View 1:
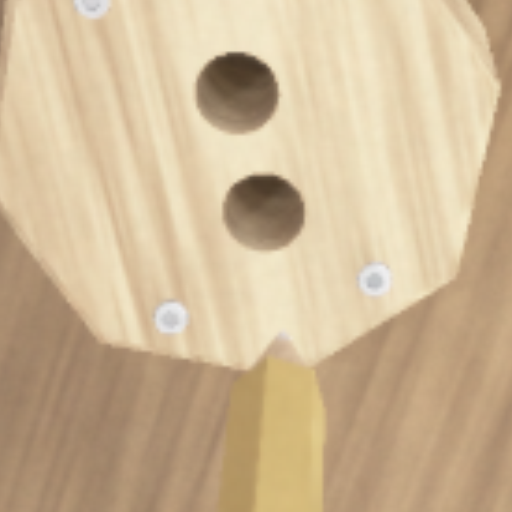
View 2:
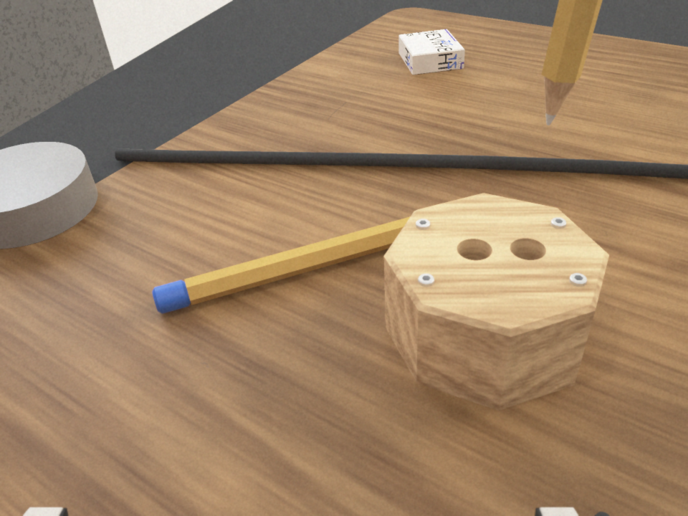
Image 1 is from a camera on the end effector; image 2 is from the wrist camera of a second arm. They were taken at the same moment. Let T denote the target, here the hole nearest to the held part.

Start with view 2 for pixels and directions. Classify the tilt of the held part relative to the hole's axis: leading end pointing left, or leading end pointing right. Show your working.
Leading end at (548, 124)
20 mm back along its center line: (569, 41)
If it were straight, that would be at (562, 41)
The difference has a component of 7.7 px right
At about 4.8 px/mm, that's 7.7 / 4.8 = 1.6 mm
Its back end leans asin(1.6 / 20) = 5° that way, so its leading end points left
Answer: left

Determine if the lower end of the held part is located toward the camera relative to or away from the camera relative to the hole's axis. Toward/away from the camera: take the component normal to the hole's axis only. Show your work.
View 2: leading end at (548, 124), hole at (527, 248)
View 1: leading end at (282, 335), hole at (263, 212)
Let g be the gap along the axis, d the offset away from view 2's camera, and s the offset to the right in view 2
s ≈ -0.1 mm
In view 2 it looks 30.2 mm out along the axis: 0.79 g + 0.61 d = 30.2
In view 1 it looks 3.4 mm across the axis (right is positive): 1.0 d + 0.08 s = 3.4
Solving: g = 35.6 mm, d = 3.4 mm
Answer: away
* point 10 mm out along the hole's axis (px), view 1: (259, 243)
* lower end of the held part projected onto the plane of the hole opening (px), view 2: (528, 241)
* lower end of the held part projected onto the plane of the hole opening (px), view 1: (294, 213)
